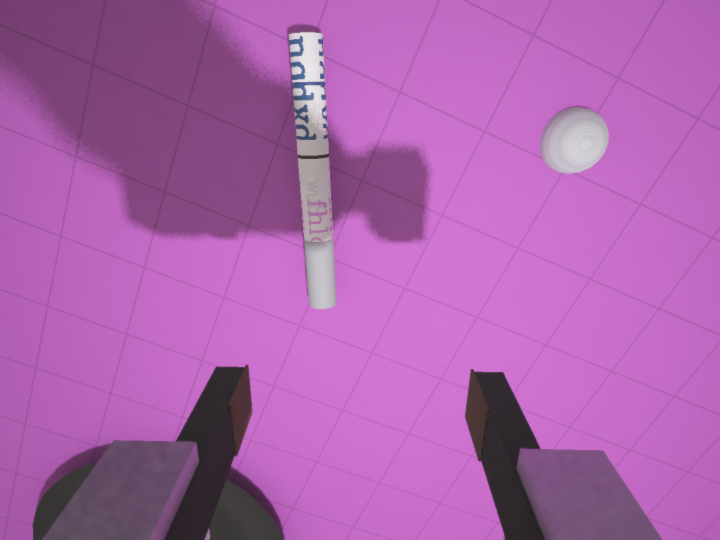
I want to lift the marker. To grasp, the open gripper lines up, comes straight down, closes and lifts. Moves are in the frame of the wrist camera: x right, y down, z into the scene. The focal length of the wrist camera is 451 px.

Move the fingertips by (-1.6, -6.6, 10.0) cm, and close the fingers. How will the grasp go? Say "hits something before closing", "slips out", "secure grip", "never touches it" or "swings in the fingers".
secure grip

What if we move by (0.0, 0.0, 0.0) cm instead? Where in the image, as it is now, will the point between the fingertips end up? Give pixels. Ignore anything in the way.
(359, 391)

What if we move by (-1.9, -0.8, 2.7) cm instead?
(309, 350)
